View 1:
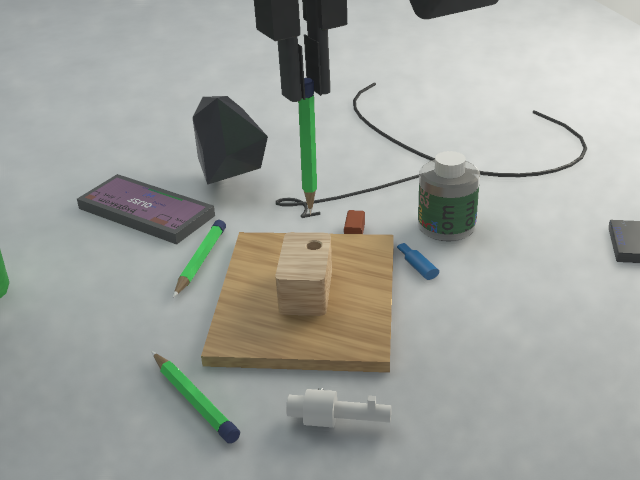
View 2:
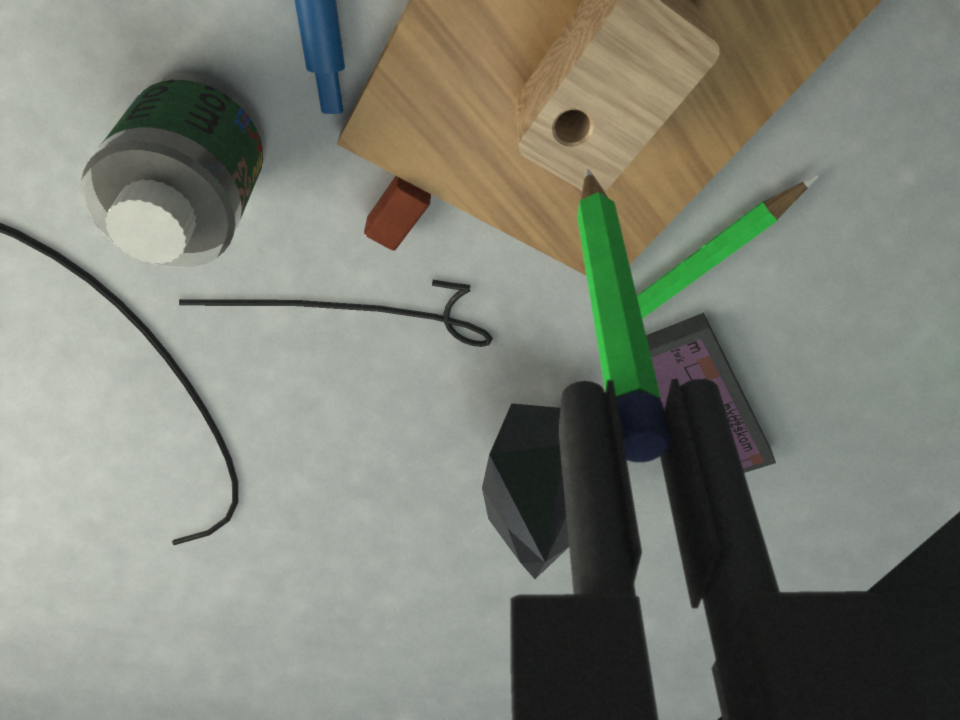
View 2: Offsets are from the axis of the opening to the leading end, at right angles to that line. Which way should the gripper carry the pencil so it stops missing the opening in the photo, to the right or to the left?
It should carry it to the left.
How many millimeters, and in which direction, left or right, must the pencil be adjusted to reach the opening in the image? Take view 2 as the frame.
2.2 mm, left
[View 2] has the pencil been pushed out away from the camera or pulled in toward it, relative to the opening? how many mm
pulled in toward the camera, 0.8 mm
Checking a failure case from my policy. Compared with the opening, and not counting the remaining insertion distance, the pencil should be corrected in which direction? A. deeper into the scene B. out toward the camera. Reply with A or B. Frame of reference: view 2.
A
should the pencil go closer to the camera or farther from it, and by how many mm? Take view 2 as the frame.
farther from the camera, 0.8 mm
